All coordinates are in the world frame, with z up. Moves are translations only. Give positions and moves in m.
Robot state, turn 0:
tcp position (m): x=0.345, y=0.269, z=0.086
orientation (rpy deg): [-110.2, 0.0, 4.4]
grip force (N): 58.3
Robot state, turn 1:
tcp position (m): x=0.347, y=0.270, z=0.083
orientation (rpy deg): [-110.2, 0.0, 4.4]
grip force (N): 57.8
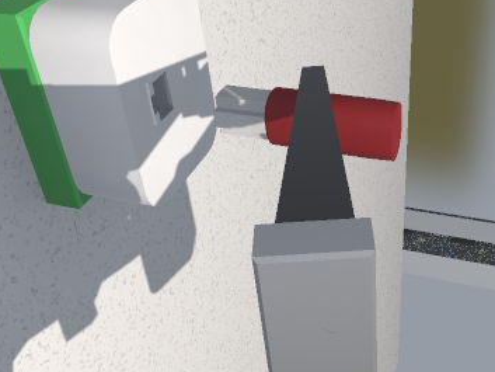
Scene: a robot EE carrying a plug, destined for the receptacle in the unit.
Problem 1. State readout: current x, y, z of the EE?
x=0.347, y=0.270, z=0.083
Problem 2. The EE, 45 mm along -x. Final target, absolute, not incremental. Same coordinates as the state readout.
x=0.302, y=0.270, z=0.083
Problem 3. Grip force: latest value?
57.8 N
